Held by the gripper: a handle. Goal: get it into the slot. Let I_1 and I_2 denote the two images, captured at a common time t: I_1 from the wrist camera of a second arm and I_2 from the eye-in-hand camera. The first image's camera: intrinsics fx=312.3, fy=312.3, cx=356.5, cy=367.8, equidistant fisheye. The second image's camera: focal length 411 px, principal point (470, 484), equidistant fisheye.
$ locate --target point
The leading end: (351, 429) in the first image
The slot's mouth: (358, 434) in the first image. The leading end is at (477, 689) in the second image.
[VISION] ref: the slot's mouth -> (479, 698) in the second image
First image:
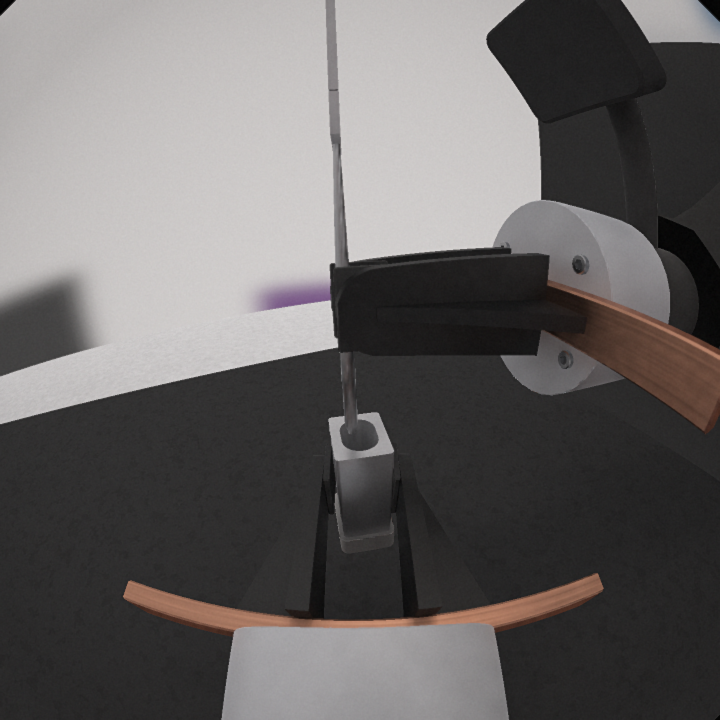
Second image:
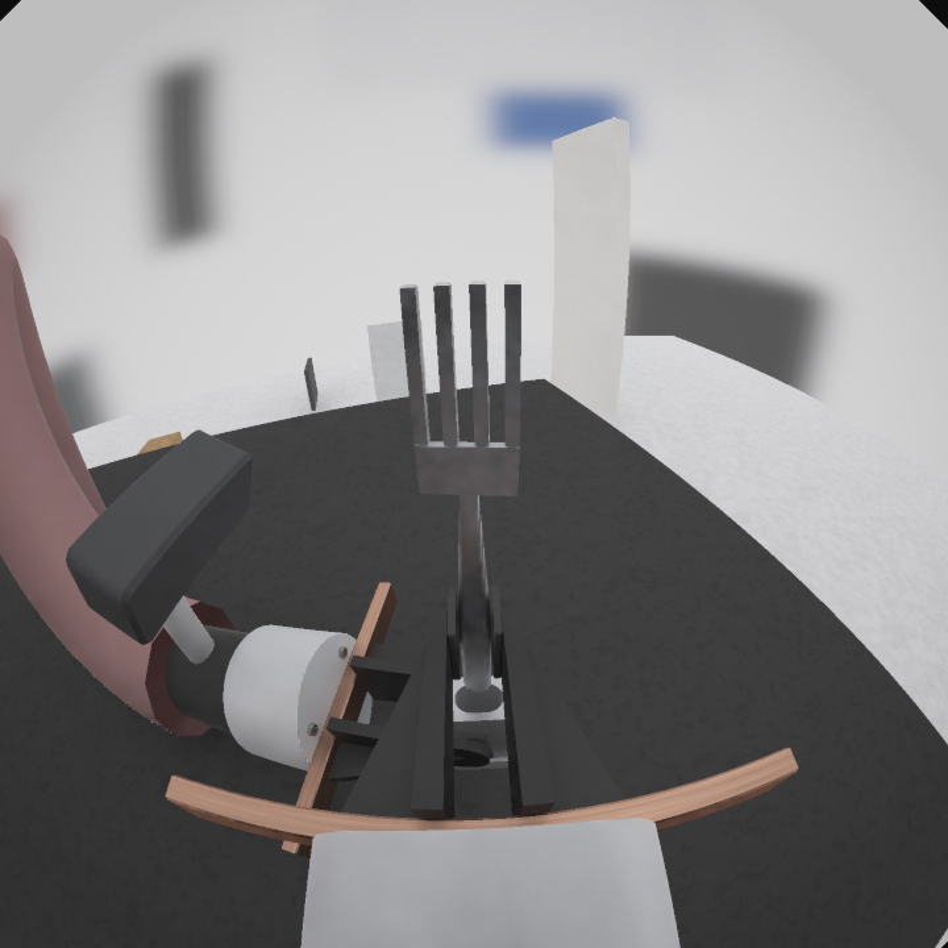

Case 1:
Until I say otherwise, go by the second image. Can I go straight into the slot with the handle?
Not yet. Roll the handle 7° counterclockwise, as seen from its rear end. Then push it straight in.

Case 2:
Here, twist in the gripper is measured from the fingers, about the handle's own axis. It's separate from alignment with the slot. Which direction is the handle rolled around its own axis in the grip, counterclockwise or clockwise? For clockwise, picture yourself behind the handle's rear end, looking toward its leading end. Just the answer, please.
clockwise
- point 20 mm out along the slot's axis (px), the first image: (355, 372)
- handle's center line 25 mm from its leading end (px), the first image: (346, 346)
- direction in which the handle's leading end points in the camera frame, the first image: [0.04, 0.90, 0.42]
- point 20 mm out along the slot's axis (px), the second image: (477, 664)
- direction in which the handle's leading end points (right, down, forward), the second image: [0.04, 0.85, 0.53]
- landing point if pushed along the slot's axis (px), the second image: (477, 693)
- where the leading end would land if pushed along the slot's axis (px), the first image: (352, 435)
